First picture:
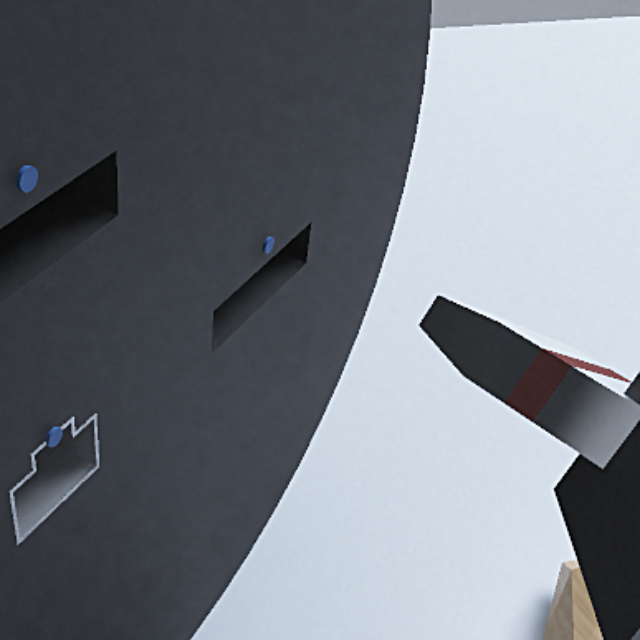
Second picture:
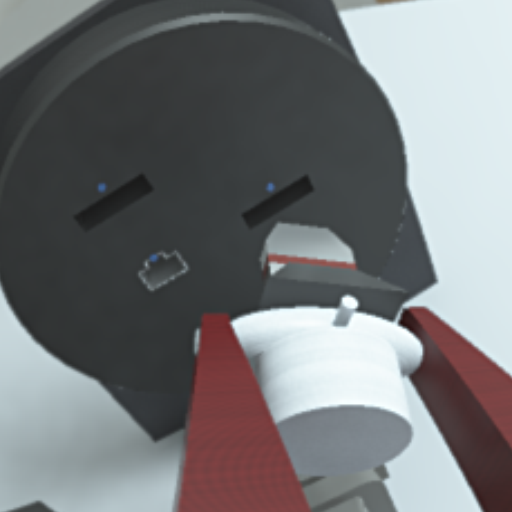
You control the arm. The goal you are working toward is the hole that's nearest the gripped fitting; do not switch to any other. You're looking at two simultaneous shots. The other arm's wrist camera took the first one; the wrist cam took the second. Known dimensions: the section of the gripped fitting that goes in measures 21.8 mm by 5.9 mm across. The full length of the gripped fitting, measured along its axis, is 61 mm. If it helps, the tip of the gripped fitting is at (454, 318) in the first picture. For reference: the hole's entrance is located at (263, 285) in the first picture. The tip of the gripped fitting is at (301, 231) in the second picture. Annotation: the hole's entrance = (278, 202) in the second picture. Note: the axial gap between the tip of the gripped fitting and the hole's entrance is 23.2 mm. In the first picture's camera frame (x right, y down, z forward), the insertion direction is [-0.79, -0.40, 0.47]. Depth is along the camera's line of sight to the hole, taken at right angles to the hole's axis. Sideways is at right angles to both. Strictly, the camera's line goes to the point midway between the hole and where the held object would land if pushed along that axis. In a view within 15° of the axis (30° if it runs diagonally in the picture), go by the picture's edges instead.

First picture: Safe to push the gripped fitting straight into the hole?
Not yet. Tilt the gripped fitting's back end 10° toward the top of the picture and 11° away from the viewer, pivoting on its tip. Roll it 36° anticlockwise, as seen from its back end. Shift the gripped fitting 4.5 mm toward the bottom of the picture and 3.8 mm away from the viewer. Then guide it straight in.
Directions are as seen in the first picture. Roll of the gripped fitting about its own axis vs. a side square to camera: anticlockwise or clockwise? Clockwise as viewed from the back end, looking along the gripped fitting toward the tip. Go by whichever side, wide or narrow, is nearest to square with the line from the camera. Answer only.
anticlockwise
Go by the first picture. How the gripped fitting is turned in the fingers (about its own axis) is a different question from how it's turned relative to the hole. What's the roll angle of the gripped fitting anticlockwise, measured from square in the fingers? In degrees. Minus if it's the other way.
1
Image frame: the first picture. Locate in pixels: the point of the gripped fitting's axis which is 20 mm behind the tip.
(625, 425)
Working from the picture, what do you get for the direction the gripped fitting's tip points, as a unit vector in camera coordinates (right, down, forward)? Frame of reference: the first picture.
[-0.60, -0.54, 0.59]
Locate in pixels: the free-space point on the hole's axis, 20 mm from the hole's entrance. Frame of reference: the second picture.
(304, 240)
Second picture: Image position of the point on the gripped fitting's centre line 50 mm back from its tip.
(331, 396)
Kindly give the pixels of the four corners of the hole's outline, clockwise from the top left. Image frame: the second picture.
(240, 214), (307, 173), (314, 190), (249, 230)
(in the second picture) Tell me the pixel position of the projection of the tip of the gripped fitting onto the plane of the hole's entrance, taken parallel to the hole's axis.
(270, 187)
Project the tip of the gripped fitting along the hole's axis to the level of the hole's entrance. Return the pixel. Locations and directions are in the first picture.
(266, 245)
